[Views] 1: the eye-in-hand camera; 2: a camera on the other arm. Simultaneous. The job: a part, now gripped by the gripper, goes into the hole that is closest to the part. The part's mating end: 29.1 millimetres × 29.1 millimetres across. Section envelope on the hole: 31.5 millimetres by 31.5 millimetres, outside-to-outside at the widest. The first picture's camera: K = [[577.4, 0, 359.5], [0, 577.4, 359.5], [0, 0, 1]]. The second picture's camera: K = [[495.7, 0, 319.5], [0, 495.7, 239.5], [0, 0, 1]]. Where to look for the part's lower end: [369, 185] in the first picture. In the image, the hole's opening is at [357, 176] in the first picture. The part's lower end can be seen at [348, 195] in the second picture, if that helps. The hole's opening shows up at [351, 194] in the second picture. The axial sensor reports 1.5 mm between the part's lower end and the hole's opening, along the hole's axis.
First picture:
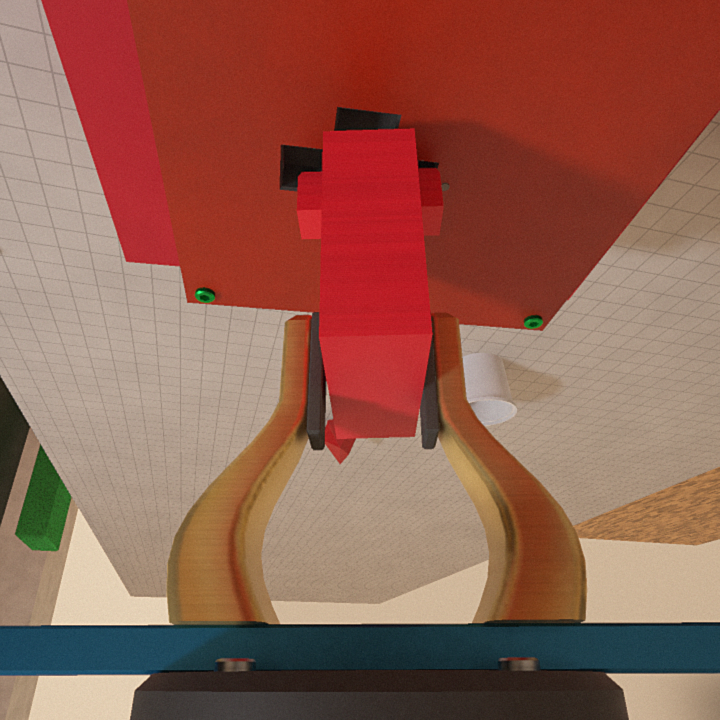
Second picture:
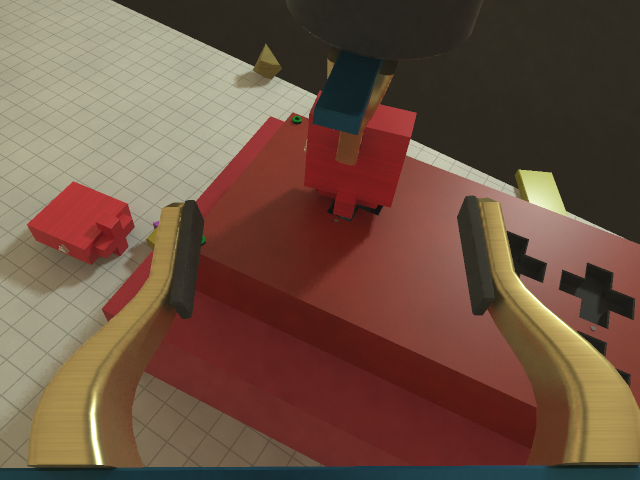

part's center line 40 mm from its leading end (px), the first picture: [374, 349]
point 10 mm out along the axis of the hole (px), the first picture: [357, 211]
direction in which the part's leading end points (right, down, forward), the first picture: [-0.02, -0.88, 0.47]
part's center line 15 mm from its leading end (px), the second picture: [352, 173]
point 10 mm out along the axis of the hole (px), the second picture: [354, 180]
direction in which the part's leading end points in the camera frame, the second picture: [-0.08, 0.60, 0.79]
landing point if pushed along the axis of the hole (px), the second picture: [348, 197]
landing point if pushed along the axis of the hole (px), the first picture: [368, 180]
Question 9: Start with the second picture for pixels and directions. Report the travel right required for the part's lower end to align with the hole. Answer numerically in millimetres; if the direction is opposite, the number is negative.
1
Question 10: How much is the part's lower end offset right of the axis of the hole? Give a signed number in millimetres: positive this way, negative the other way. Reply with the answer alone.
-1
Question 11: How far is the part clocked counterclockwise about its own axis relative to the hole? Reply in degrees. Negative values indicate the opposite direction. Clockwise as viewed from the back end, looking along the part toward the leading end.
9.8
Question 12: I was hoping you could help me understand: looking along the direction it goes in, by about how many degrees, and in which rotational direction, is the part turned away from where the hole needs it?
9.8° counterclockwise
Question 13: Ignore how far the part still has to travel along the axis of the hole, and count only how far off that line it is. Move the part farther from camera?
Yes
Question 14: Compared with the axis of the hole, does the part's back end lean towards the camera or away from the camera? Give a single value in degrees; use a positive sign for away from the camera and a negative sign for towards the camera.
-0.7
